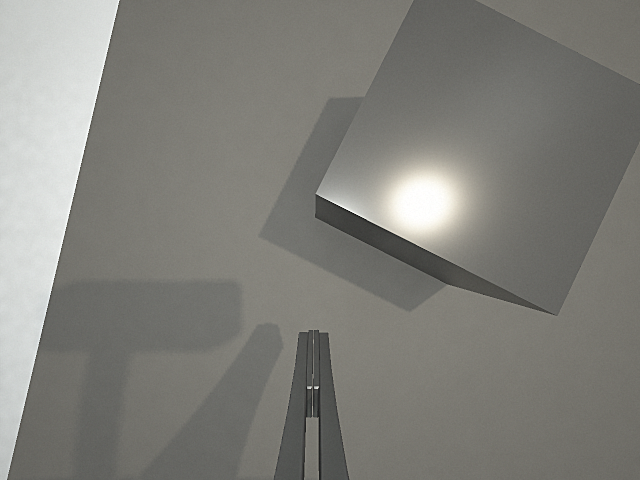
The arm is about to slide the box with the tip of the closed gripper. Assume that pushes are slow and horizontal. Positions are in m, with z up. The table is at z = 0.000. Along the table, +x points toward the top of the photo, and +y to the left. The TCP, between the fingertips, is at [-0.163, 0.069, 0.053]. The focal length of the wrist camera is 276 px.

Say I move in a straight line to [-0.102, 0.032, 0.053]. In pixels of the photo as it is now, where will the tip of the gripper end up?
[411, 178]

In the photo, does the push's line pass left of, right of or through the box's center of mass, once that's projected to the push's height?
Left of it

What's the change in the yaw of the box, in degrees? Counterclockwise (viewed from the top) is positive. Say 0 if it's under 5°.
-12
